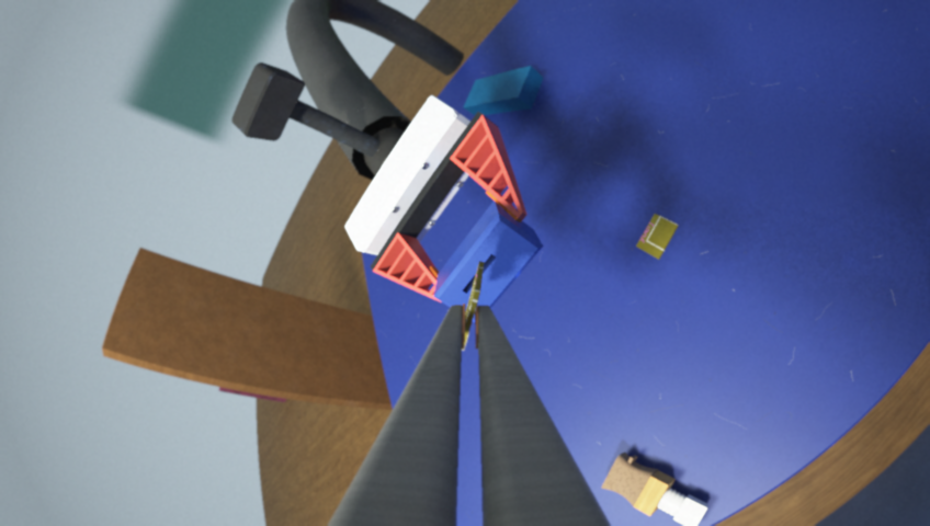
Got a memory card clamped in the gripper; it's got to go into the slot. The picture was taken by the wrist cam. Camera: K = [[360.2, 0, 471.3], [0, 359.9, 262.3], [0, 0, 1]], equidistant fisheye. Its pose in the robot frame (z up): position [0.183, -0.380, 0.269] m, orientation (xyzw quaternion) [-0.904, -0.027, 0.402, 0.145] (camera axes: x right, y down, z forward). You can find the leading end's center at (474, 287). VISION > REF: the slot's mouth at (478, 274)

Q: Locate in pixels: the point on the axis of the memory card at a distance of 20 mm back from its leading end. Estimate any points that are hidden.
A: (471, 307)
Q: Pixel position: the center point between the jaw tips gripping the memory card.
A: (470, 310)
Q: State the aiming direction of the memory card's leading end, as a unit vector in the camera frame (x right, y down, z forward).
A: [0.07, -0.31, 0.95]
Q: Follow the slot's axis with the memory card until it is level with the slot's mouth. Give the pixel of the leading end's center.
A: (474, 264)
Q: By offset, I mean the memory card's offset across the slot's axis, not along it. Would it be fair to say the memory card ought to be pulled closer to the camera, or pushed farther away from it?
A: pushed
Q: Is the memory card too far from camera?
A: No
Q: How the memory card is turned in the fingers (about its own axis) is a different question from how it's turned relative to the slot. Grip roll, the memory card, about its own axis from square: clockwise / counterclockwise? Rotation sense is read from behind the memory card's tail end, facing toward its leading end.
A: clockwise
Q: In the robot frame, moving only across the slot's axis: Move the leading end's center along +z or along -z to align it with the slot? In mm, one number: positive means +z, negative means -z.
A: -4.5
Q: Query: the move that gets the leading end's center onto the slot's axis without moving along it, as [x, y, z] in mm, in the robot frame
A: [-0.2, -4.0, -4.5]
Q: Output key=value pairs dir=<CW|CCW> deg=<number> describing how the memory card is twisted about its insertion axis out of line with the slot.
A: dir=CCW deg=22.5
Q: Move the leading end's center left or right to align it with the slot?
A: right
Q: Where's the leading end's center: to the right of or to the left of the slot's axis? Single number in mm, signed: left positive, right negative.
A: 2.1
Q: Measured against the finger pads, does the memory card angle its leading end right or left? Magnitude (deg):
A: 4.0° right
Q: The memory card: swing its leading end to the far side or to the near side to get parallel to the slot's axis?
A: near side
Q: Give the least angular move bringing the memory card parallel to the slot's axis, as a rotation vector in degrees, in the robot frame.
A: [4, 4, 0]
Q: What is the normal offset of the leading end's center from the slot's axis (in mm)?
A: 6.0
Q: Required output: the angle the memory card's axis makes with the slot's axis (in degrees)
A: 5.2
